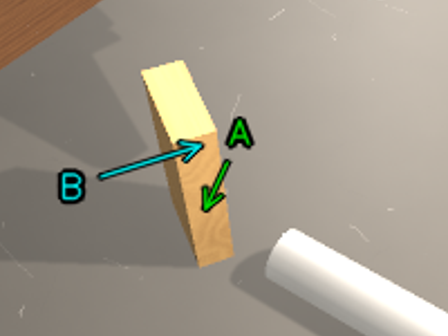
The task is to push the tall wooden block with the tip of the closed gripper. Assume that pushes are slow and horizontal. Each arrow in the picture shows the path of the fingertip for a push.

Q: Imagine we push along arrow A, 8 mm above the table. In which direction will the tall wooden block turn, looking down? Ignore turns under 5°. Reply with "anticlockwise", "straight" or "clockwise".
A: anticlockwise
